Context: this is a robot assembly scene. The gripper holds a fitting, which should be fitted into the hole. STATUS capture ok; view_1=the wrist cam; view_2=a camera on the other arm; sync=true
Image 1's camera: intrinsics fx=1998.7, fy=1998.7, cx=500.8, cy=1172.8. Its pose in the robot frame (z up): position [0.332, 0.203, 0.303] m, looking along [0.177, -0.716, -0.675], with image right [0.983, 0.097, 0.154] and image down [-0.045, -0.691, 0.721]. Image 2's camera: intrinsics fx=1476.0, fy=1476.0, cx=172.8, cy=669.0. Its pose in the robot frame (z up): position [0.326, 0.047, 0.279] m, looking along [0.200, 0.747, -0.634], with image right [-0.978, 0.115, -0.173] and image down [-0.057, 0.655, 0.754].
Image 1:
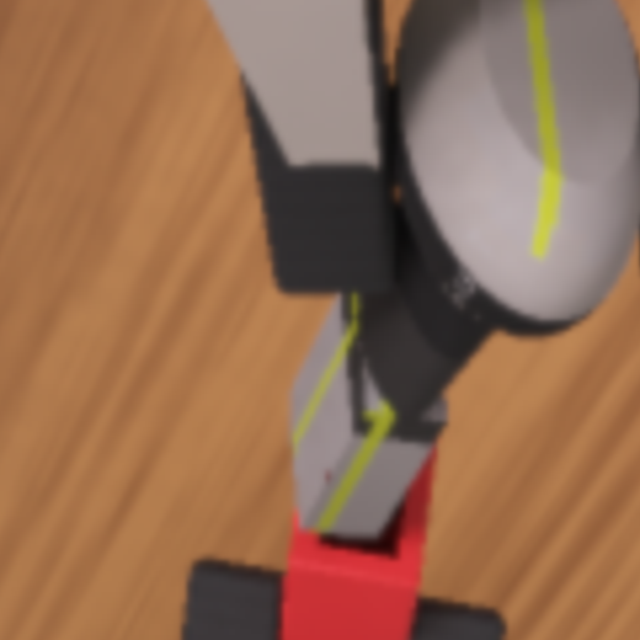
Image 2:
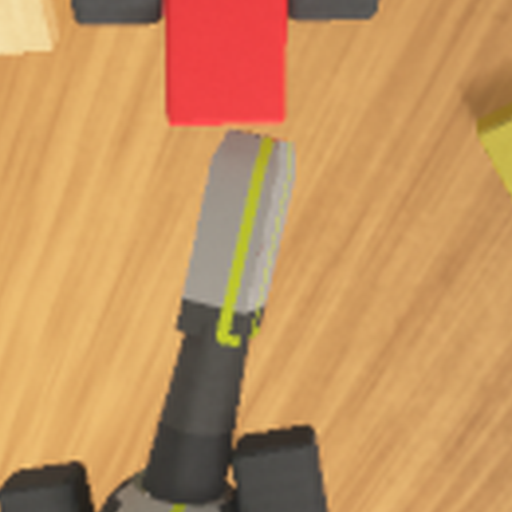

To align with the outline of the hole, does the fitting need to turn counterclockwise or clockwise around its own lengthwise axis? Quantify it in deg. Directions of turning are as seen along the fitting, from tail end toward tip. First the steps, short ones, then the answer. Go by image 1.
Across its tip, its midline runs from (294, 478) to (351, 486)
Matched to the hole, that would run from (294, 472) to (351, 491)
So it's rolled about 12° counterclockwise
=> 12 degrees clockwise

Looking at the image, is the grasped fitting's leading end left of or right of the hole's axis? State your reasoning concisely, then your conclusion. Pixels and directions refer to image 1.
Tip at (323, 482), hole at (366, 487)
Gap along the axis ≈ 1.1 mm
Pushed straight in, it lands at (322, 490)
Its miss has a component of 43.2 px left
Scale that way ≈ 11.99 px/mm
Offset = 43.2 / 11.99 = 3.6 mm
=> Left

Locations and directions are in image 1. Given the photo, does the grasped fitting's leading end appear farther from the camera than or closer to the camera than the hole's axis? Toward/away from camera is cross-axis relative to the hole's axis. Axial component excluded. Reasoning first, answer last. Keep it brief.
Image 1: tip at (323, 482), hole at (366, 487)
Image 2: tip at (262, 135), hole at (224, 123)
Let g be the gap along the axis, d the offset away from image 1's camera, and s the offset to the right in image 1
s ≈ -3.6 mm
In image 1 it looks -0.3 mm out along the axis: 0.57 g + 0.82 d + 0.01 s = -0.3
In image 2 it looks 1.2 mm out along the axis: 1.0 g - 0.01 d = 1.2
Solving: g = 1.2 mm, d = -1.1 mm
=> Closer

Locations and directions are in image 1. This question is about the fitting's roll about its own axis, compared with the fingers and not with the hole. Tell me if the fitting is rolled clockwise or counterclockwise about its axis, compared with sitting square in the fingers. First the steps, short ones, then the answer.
Across its tip, its midline runs from (294, 478) to (351, 486)
Square in the fingers, that would run from (294, 476) to (351, 488)
So it's rolled about 5° counterclockwise
=> Counterclockwise

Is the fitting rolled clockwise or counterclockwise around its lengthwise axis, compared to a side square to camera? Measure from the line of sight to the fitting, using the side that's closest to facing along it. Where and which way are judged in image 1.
Counterclockwise
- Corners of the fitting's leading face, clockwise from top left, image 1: (290, 427), (347, 436), (356, 536), (299, 529)
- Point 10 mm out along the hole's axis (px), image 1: (378, 413)
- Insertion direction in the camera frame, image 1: [-0.16, 0.27, 0.95]
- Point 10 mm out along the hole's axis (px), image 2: (225, 230)
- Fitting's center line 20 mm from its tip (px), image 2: (216, 339)
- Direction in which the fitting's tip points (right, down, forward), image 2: [0.21, -0.91, -0.35]
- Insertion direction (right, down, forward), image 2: [-0.02, -0.93, -0.36]
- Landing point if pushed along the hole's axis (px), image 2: (262, 123)
